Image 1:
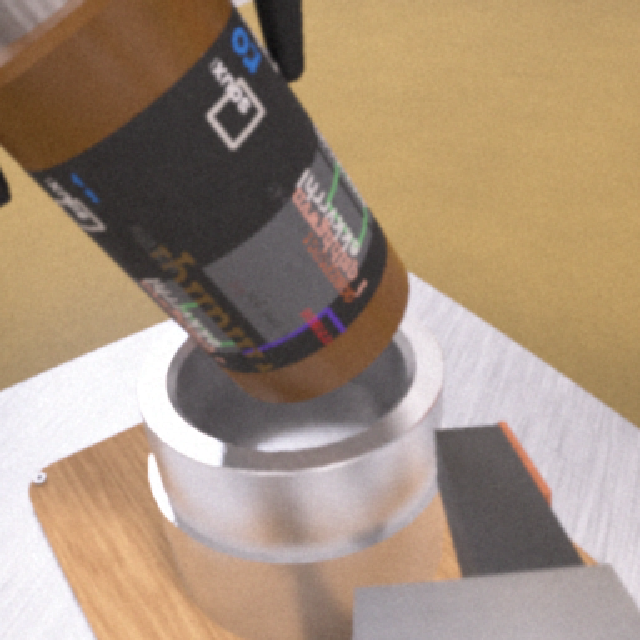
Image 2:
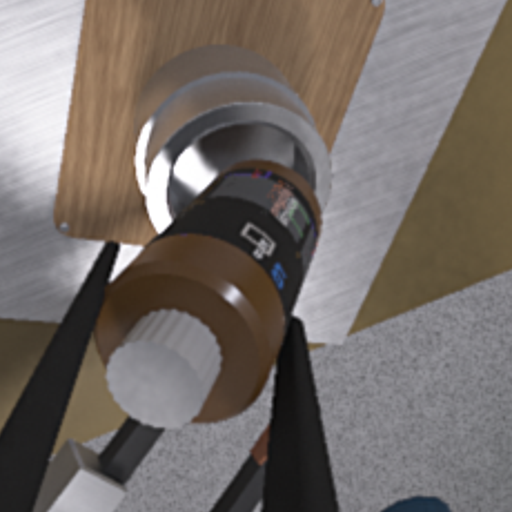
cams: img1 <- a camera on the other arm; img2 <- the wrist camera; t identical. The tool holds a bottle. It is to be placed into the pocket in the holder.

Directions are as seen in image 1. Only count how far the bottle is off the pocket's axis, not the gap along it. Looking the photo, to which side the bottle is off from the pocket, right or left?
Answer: Right

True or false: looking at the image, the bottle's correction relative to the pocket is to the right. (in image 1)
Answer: False

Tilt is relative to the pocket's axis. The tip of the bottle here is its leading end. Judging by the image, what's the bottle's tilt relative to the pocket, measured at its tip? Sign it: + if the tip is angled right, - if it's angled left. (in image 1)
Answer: 26°

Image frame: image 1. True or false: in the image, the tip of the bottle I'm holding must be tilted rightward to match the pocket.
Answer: False

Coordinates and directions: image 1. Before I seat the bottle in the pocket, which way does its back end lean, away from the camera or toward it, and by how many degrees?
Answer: Toward the camera, by 11 degrees.

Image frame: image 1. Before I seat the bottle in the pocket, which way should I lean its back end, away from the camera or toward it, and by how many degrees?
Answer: Away from the camera, by 11 degrees.
